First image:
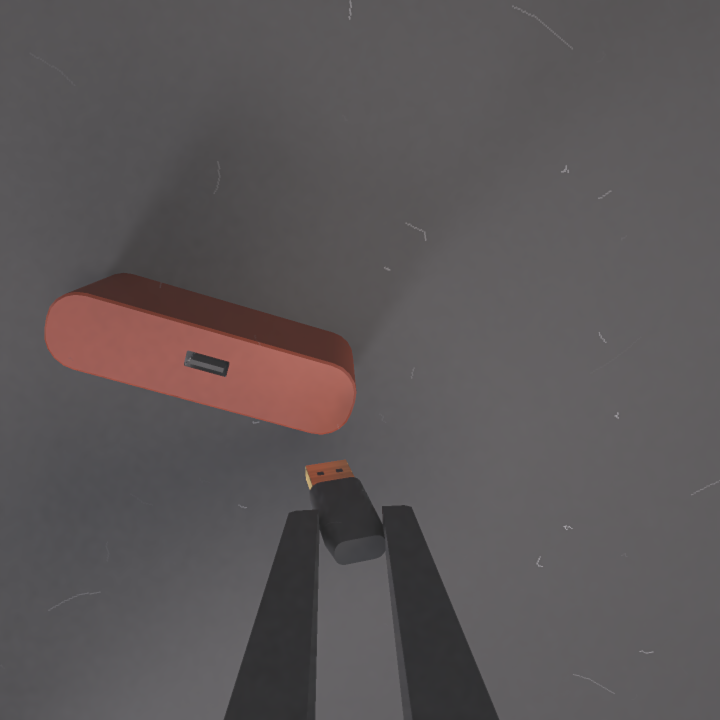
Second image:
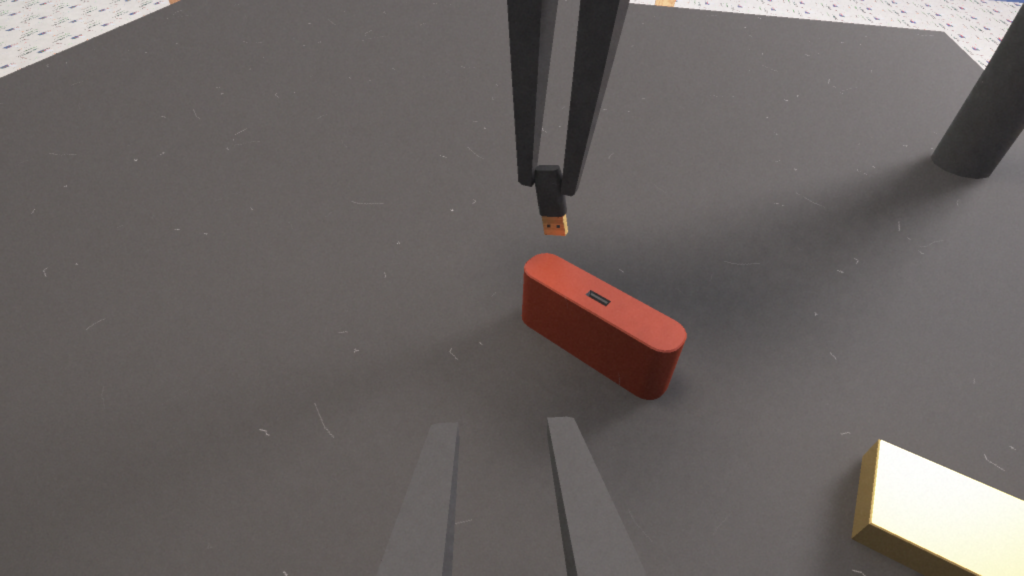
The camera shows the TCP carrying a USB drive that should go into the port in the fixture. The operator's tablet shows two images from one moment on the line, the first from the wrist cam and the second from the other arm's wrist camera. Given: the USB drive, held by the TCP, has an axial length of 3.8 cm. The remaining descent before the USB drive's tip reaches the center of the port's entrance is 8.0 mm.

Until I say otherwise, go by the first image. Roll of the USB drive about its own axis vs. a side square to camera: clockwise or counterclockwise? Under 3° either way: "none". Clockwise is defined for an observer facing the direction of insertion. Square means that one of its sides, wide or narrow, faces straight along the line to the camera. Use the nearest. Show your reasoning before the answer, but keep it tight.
Across its leading end, its midline runs from (305, 472) to (346, 465)
Square to the camera, that would run from (306, 477) to (345, 460)
So it's rolled about 17° clockwise
=> Clockwise

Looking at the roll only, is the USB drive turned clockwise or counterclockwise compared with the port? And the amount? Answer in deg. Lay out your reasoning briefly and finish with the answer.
Across its leading end, its midline runs from (305, 472) to (346, 465)
Matched to the port, that would run from (306, 466) to (345, 471)
So it's rolled about 19° counterclockwise
=> 19° counterclockwise

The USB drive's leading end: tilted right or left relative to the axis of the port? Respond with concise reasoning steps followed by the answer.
Leading end at (326, 469)
30 mm back along its center line: (352, 530)
If it were straight, that would be at (323, 527)
The difference has a component of 28.4 px right
At about 4.14 px/mm, that's 28.4 / 4.14 = 6.9 mm
Its tail end leans asin(6.9 / 30) = 13° that way, so its leading end points left
=> Left

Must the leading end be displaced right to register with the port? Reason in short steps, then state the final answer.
Leading end at (326, 469), port at (206, 363)
Gap along the axis ≈ 8.0 mm
Pushed straight in, it lands at (326, 456)
Its miss has a component of 141.3 px right
Scale that way ≈ 3.46 px/mm
Offset = 141.3 / 3.46 = 40.8 mm
=> No

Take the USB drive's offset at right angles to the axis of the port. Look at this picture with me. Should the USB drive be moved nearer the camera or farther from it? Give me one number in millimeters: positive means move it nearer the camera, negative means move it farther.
+17.6 mm

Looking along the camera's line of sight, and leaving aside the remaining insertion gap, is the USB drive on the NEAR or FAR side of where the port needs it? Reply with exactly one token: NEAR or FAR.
FAR
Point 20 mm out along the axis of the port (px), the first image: (189, 387)
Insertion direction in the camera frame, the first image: [-0.04, -0.29, 0.96]
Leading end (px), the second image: (556, 233)
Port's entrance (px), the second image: (598, 298)
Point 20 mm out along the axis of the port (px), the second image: (603, 267)
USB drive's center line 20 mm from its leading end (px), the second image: (551, 199)
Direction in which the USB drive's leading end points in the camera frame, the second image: [0.17, 0.80, 0.58]
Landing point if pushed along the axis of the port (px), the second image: (554, 245)
